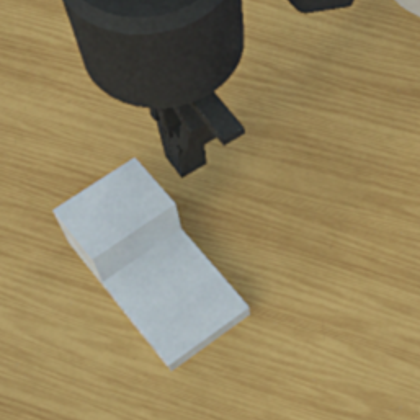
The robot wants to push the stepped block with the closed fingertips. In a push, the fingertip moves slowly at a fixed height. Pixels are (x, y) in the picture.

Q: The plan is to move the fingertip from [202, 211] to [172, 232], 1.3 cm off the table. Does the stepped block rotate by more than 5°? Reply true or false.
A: false
